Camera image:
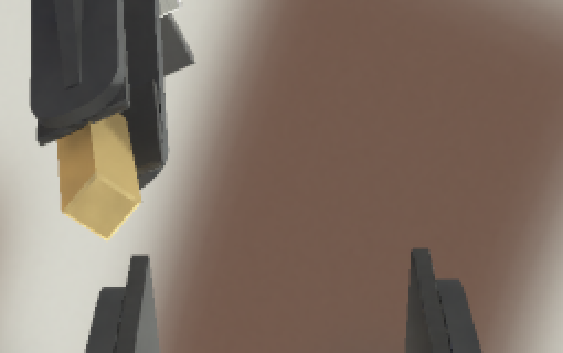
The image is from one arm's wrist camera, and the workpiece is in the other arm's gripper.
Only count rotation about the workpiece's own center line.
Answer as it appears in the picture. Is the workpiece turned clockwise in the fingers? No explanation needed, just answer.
No
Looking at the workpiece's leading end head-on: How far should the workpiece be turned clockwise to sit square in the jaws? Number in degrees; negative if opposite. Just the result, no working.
+24
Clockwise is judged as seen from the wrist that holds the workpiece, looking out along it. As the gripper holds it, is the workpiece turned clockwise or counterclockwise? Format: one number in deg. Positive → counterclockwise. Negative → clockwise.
-24
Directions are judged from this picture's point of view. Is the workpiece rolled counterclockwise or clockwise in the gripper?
Counterclockwise
